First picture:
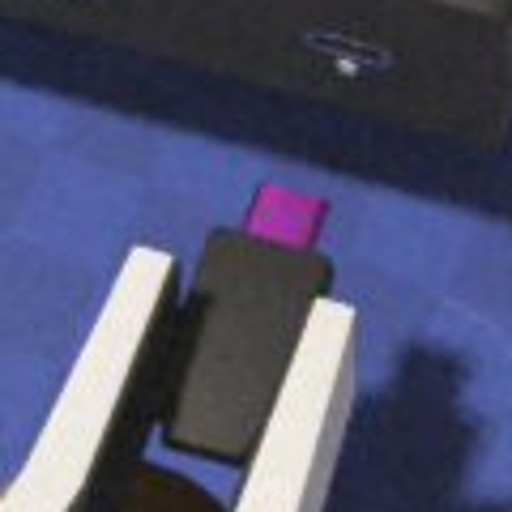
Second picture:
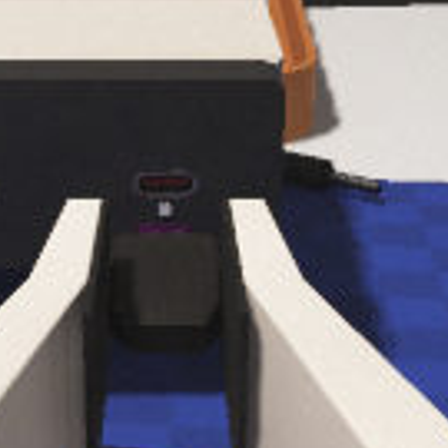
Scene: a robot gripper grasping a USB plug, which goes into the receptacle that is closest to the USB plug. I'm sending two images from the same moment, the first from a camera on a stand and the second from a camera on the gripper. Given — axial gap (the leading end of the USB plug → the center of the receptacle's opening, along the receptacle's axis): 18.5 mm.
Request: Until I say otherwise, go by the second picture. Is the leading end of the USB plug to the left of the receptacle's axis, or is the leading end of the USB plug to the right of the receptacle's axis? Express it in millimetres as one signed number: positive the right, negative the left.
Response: -0.1
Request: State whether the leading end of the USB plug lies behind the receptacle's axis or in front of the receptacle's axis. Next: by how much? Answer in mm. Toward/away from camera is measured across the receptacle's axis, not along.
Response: 0.0 mm
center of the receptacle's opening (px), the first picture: [347, 48]
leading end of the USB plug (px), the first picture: [294, 193]
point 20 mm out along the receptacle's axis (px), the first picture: [290, 205]
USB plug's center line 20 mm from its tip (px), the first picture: [236, 355]
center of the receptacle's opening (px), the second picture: [165, 184]
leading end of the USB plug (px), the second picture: [164, 231]
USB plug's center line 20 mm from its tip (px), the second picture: [165, 295]
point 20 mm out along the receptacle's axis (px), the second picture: [165, 236]
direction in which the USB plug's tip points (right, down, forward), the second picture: [-0.01, -0.41, 0.91]
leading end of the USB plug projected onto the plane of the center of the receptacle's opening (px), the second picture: [164, 184]
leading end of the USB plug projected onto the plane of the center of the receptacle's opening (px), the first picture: [346, 48]
